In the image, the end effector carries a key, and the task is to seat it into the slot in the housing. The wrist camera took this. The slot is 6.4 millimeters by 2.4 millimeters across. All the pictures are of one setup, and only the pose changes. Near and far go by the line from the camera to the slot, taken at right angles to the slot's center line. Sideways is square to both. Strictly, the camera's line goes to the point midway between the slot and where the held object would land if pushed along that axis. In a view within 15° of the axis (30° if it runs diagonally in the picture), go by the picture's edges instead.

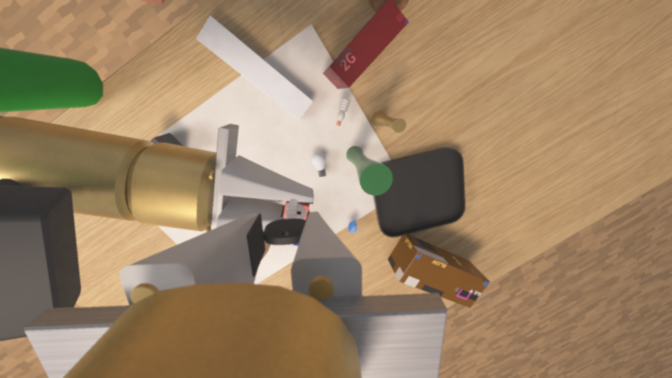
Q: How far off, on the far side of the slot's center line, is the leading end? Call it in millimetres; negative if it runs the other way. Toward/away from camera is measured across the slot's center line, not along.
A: -11
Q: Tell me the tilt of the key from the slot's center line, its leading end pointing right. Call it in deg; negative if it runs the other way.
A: -2
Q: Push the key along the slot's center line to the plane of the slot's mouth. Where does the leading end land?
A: (294, 194)

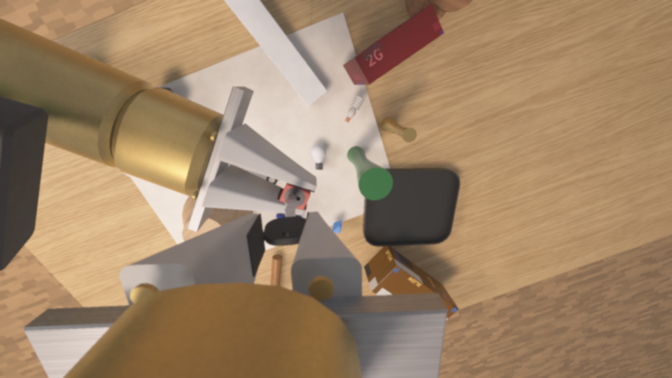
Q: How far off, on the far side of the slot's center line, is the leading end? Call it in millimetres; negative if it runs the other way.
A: 0
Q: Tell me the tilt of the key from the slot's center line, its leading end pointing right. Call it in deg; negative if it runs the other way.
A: -5
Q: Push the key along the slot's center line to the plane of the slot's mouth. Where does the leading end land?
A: (291, 195)

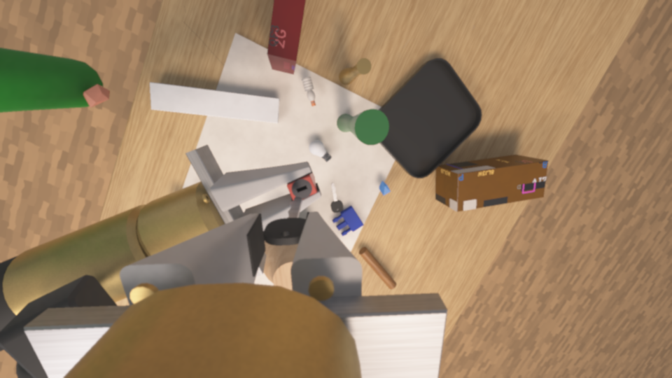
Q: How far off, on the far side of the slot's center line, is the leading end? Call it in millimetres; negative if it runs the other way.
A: +4
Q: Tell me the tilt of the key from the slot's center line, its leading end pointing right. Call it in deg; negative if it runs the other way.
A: +4
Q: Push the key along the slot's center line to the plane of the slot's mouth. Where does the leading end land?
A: (297, 194)

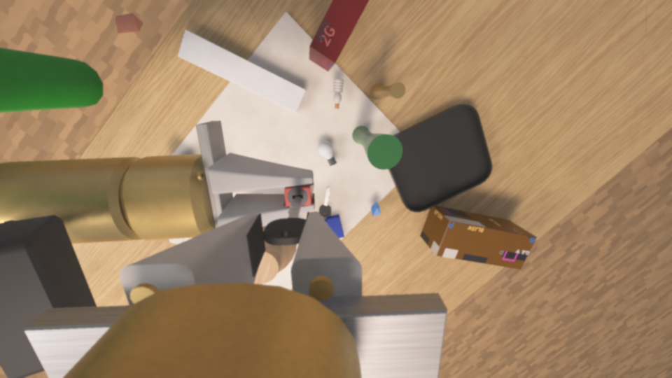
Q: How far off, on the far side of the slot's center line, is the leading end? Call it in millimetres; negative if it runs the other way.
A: 0
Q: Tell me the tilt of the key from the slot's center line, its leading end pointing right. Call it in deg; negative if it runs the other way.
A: 0
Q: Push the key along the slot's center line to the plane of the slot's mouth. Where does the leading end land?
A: (297, 197)

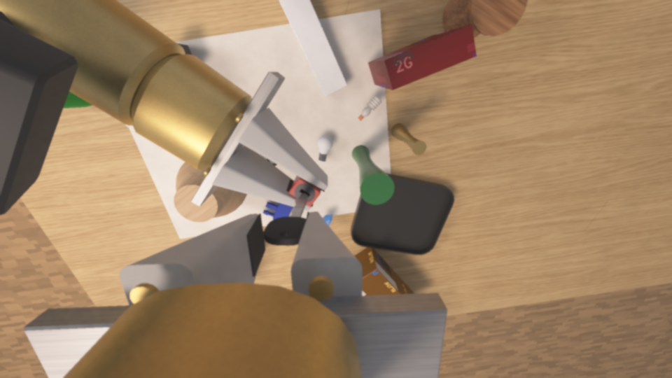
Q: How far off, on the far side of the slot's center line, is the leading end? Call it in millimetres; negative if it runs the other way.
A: +1
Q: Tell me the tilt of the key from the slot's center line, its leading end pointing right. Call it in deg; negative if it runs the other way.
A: +3
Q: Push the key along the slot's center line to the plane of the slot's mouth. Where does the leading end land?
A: (303, 194)
